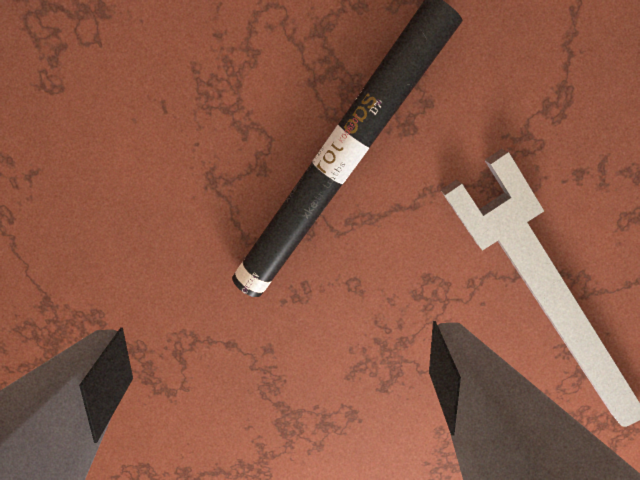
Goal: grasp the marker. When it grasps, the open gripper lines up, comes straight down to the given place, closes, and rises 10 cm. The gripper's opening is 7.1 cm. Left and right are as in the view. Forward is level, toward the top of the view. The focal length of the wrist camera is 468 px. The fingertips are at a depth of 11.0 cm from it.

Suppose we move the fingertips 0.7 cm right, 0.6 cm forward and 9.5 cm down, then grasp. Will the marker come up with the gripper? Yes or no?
No

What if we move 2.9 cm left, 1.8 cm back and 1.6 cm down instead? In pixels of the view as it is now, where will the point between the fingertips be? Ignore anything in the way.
[183, 372]
